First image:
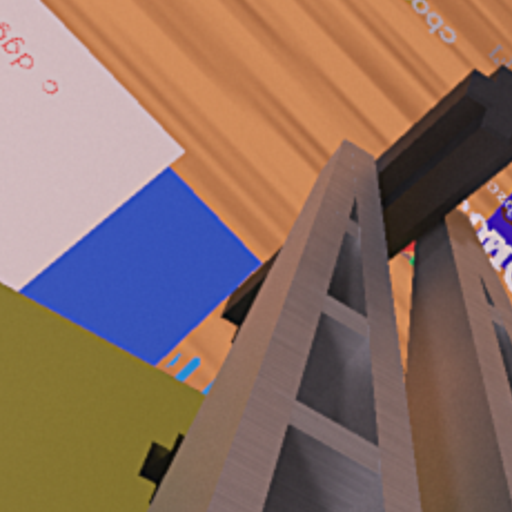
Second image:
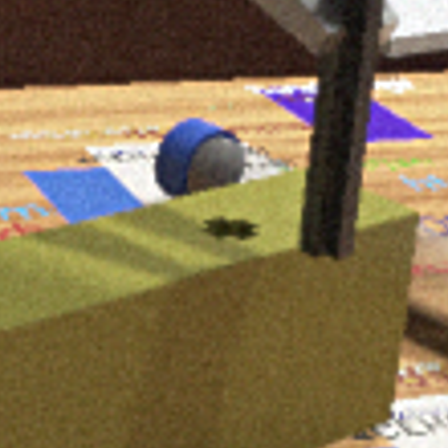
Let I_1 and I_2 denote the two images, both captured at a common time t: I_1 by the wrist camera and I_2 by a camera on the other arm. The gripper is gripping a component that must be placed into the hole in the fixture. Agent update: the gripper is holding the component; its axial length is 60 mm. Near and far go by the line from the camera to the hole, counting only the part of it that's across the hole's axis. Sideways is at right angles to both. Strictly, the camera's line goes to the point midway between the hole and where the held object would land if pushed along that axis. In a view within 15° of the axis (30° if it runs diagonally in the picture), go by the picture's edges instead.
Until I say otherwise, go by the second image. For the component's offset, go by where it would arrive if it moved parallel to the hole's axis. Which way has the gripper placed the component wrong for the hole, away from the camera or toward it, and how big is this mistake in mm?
Toward the camera, 14.6 mm.
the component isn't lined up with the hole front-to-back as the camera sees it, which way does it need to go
back, away from the camera
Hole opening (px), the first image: (181, 476)
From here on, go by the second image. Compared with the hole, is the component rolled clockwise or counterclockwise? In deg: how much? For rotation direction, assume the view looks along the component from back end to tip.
0 deg
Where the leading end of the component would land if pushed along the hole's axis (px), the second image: (322, 271)
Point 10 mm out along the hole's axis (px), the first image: (213, 452)
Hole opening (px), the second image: (230, 228)
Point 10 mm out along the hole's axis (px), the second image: (236, 173)
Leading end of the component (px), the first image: (253, 323)
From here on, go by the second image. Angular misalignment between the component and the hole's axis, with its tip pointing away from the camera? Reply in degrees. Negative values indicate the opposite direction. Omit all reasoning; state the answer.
0
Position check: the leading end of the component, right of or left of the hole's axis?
Right
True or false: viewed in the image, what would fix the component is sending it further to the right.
False
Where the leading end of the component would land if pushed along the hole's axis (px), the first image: (241, 333)
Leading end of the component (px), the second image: (325, 250)
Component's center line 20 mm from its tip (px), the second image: (339, 134)
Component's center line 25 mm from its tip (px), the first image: (343, 245)
